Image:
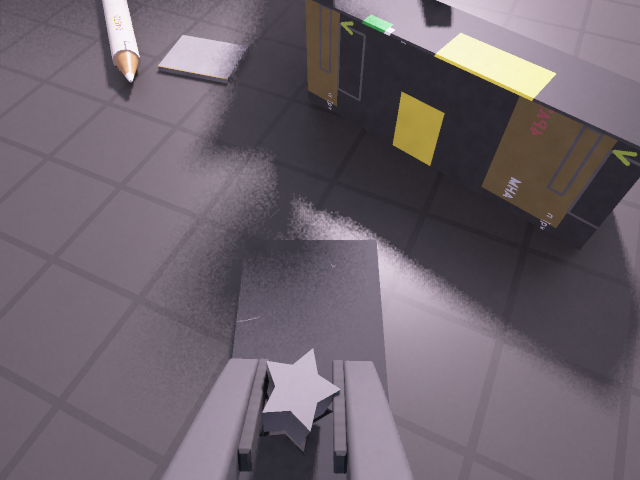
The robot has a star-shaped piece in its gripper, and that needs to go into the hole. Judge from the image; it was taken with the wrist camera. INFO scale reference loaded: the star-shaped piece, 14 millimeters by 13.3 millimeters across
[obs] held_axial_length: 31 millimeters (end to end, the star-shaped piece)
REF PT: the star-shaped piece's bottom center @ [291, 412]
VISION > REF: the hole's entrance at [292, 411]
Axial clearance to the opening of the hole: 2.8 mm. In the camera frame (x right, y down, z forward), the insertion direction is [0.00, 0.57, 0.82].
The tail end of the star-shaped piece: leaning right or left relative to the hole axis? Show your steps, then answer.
Bottom at [291, 412]
30 mm back along its center line: [298, 388]
If it were straight, that would be at [282, 368]
The difference has a component of 16.8 px right
At about 5.68 px/mm, that's 16.8 / 5.68 = 3.0 mm
Its tail end leans asin(3.0 / 30) = 6° that way, so its bottom points left
Answer: right
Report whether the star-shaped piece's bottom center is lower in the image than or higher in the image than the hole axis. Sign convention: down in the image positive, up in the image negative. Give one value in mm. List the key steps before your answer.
Bottom at [291, 412], hole at [292, 411]
Gap along the axis ≈ 2.8 mm
Pushed straight in, it lands at [292, 415]
Its miss has a component of 3.9 px down in the image
Scale that way ≈ 4.39 px/mm
Offset = 3.9 / 4.39 = 0.9 mm
Answer: 0.9
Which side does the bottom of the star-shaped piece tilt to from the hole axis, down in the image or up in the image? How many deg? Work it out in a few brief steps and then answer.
Bottom at [291, 412]
30 mm back along its center line: [298, 388]
If it were straight, that would be at [282, 368]
The difference has a component of 19.5 px down in the image
At about 5.64 px/mm, that's 19.5 / 5.64 = 3.5 mm
Its tail end leans asin(3.5 / 30) = 7° that way, so its bottom points up in the image
Answer: up, 7°
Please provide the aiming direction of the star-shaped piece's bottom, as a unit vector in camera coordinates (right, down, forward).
[-0.10, 0.47, 0.88]
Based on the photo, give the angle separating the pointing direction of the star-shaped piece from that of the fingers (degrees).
48°
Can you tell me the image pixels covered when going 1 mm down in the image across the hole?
4.4
